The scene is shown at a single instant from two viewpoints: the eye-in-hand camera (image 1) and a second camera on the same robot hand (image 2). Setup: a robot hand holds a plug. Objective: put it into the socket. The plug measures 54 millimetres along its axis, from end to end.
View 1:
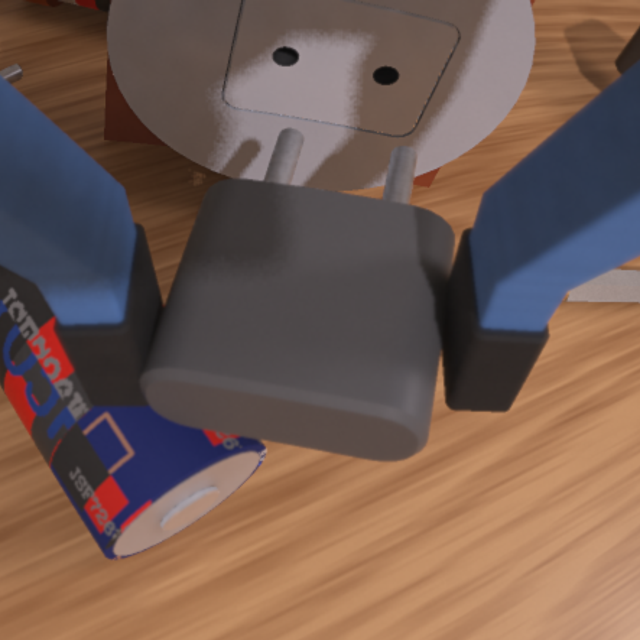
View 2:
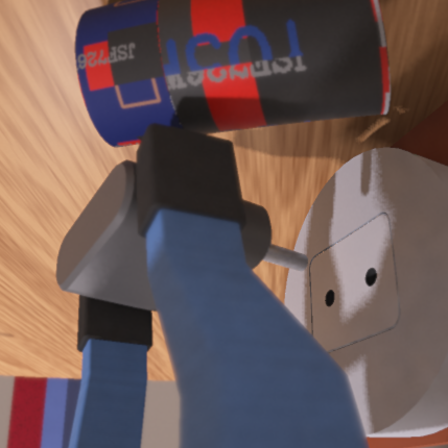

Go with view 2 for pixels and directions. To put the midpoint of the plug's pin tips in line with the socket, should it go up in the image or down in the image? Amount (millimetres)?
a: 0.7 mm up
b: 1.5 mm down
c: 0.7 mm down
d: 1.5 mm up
d
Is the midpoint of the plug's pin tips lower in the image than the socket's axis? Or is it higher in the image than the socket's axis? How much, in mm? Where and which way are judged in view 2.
1.5 mm lower
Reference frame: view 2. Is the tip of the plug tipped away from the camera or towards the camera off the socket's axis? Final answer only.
away
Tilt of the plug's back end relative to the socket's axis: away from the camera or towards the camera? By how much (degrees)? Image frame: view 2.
10° towards
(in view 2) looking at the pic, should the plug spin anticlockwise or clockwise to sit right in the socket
clockwise
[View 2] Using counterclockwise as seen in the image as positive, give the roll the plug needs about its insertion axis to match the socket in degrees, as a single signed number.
-12
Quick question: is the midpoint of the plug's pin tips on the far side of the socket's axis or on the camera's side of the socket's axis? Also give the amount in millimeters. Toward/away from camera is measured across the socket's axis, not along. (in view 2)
1.0 mm to the far side
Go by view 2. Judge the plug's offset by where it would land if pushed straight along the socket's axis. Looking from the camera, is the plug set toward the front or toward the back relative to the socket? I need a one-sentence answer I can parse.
It is set toward the back.
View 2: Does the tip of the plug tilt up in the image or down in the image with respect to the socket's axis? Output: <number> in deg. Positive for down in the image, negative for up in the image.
5
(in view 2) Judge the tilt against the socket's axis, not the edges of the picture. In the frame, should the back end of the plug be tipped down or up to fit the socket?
down
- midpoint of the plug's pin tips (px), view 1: x=348, y=143
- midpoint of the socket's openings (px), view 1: x=336, y=65
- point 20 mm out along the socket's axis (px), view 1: x=337, y=138
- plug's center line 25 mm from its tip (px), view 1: x=320, y=254
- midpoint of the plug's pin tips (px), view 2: x=279, y=281
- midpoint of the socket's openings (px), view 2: x=349, y=288
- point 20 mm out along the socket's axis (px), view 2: x=288, y=277
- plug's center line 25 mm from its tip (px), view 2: x=198, y=259
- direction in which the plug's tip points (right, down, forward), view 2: [0.90, 0.23, 0.38]
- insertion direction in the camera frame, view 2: [0.96, 0.16, 0.22]
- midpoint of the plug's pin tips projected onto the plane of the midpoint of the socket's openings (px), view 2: x=346, y=293
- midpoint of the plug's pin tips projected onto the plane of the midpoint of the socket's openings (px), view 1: x=345, y=63
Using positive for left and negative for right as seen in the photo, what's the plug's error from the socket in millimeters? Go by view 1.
-1.7 mm
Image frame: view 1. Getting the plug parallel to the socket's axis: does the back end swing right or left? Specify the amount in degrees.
10° right
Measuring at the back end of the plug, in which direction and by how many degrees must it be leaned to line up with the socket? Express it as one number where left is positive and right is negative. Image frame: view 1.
-10°
